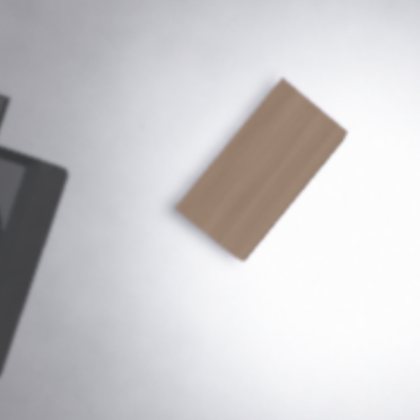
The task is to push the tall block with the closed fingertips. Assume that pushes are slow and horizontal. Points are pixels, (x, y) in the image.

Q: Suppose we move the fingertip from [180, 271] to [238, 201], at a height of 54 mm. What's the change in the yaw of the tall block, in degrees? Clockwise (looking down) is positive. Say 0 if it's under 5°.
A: 0
